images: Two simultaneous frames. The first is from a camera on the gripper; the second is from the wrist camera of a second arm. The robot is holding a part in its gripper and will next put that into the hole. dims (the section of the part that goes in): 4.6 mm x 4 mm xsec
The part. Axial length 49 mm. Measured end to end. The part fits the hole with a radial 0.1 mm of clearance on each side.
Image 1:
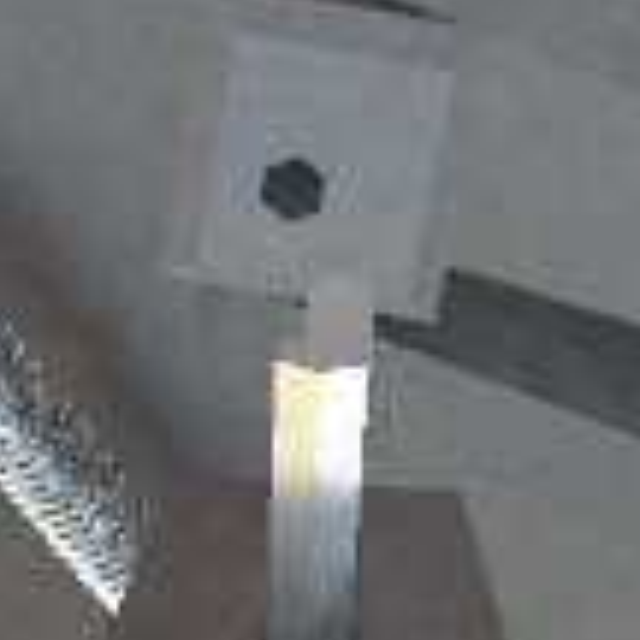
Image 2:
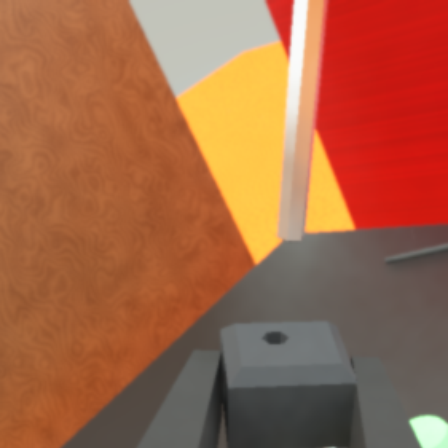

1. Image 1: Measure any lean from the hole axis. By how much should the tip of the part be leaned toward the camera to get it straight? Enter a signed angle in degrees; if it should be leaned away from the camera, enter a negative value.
3°
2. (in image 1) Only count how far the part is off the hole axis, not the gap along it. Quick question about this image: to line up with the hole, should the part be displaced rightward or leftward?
It should be displaced leftward.
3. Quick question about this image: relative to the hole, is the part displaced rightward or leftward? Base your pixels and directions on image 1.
It's displaced rightward.
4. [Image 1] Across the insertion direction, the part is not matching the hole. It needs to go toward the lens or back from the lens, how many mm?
Back from the lens, 0.9 mm.
